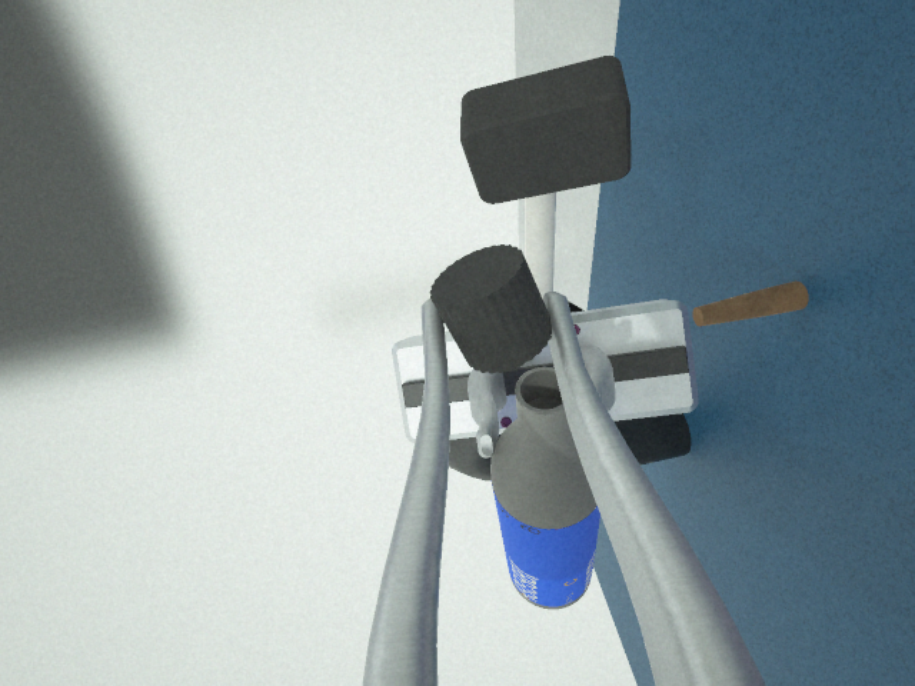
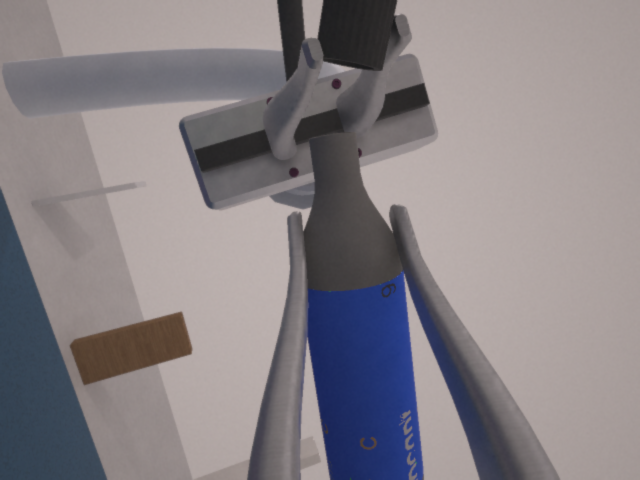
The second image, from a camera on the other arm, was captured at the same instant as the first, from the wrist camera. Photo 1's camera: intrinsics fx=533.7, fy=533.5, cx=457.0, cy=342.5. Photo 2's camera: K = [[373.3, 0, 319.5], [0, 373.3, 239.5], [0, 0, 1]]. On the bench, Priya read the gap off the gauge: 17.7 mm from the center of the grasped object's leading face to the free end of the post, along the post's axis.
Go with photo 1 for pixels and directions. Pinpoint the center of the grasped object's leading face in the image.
[508, 340]
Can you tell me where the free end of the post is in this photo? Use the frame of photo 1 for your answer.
[544, 389]
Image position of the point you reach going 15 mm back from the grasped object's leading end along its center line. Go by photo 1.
[478, 279]
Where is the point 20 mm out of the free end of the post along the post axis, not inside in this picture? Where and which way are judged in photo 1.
[542, 327]
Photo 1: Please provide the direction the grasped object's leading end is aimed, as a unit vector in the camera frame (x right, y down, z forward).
[0.42, 0.73, 0.53]
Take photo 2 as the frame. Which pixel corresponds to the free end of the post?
[332, 135]
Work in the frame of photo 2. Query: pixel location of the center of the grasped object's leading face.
[348, 64]
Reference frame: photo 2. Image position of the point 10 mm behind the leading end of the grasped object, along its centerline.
[356, 22]
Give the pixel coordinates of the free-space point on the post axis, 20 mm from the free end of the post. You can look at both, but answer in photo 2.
[322, 57]
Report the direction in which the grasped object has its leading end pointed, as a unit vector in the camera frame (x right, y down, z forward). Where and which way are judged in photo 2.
[-0.17, 0.92, 0.36]
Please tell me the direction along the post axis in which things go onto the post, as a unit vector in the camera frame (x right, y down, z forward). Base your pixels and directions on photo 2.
[0.14, 0.97, 0.19]
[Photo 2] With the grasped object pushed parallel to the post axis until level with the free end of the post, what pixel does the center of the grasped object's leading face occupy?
[356, 132]
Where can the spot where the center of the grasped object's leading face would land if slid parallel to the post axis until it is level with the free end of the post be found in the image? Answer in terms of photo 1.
[513, 393]
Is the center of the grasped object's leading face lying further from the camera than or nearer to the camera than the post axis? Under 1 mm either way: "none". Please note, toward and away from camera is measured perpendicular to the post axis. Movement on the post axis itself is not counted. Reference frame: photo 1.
none
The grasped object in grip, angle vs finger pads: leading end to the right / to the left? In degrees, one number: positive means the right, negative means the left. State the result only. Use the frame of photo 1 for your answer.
24
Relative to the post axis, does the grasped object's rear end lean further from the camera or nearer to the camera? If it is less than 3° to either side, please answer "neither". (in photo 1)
Further
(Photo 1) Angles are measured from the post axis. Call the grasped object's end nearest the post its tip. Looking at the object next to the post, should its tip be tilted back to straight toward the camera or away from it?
Its tip should be tilted back away from the camera.
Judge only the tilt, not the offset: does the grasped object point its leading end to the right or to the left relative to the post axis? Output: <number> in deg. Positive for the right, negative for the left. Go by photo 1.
17
